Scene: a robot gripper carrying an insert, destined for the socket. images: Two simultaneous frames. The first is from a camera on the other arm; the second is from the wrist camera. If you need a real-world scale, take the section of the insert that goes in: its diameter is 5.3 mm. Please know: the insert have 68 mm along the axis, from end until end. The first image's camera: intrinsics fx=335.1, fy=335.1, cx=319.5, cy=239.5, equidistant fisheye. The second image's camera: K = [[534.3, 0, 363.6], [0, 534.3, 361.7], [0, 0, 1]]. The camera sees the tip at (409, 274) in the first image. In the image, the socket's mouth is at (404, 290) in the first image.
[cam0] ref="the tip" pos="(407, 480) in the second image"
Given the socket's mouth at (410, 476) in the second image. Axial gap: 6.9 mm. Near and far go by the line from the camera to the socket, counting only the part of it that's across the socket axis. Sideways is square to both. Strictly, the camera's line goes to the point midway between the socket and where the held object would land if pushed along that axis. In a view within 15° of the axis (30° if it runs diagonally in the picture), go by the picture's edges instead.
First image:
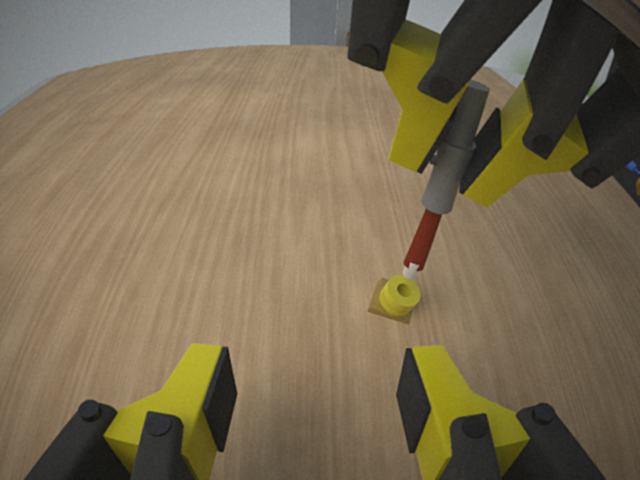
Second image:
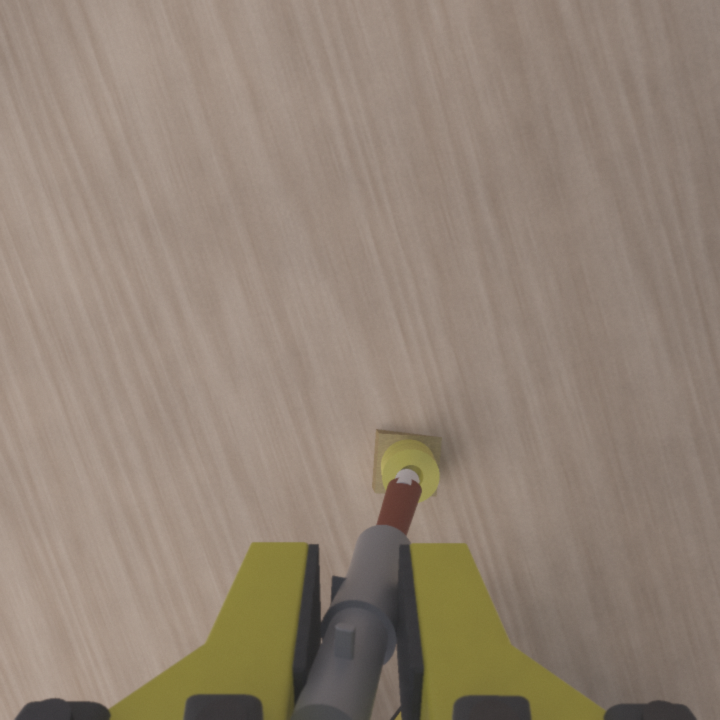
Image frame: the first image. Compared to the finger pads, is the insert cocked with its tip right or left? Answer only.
right
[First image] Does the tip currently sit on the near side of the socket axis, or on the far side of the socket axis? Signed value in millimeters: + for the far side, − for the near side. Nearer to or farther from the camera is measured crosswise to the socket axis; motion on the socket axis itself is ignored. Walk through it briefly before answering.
The first image: tip at (409, 274), socket at (404, 290)
The second image: tip at (407, 480), socket at (410, 476)
Let g be the gap along the axis, d the offset away from the first image's camera, and s the offset to the right in the first image
s ≈ -2.1 mm
In the first image it looks 5.6 mm out along the axis: 0.67 g + 0.74 d + 0.01 s = 5.6
In the second image it looks 0.5 mm out along the axis: 0.38 g - 0.75 d + 0.54 s = 0.5
Solving: g = 6.9 mm, d = 1.3 mm
Answer: 1.3
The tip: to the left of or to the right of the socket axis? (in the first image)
left
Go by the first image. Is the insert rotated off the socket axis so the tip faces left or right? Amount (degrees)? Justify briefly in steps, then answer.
Tip at (409, 274)
50 mm back along its center line: (455, 148)
If it were straight, that would be at (490, 163)
The difference has a component of 37.0 px left
At about 3.9 px/mm, that's 37.0 / 3.9 = 9.5 mm
Its back end leans asin(9.5 / 50) = 11° that way, so its tip points right
Answer: 11° right
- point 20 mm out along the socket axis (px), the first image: (430, 257)
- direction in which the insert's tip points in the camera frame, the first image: [-0.06, 0.70, 0.71]
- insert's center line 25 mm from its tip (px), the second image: (390, 533)
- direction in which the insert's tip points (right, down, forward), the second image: [0.19, -0.15, 0.97]
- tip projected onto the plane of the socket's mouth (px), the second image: (404, 468)
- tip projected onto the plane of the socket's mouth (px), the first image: (401, 284)
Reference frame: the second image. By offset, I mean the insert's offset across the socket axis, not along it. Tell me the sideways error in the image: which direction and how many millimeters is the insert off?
Left, 1.0 mm
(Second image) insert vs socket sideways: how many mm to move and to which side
1.0 mm, right
